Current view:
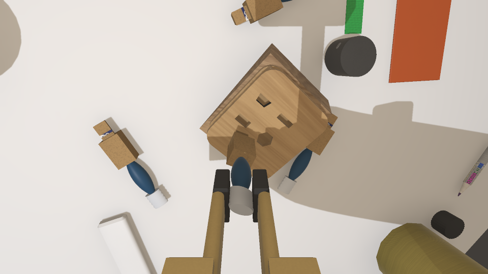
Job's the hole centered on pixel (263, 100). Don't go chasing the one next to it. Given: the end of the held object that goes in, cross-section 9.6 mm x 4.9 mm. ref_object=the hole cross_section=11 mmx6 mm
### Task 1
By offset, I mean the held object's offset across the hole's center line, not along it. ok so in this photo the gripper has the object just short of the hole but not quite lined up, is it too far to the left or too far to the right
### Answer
too far to the left
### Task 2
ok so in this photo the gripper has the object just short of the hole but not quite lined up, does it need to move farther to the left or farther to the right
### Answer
farther to the right
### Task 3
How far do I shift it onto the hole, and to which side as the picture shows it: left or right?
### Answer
18.2 mm to the right
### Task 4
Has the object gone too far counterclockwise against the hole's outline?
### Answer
Yes
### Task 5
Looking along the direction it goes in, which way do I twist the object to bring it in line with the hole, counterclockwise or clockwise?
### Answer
Twist it 20° clockwise.
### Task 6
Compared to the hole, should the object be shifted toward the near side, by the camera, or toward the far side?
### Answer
Toward the near side, 24.3 mm.
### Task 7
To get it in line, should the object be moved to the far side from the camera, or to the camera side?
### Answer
To the camera side, 24.3 mm.
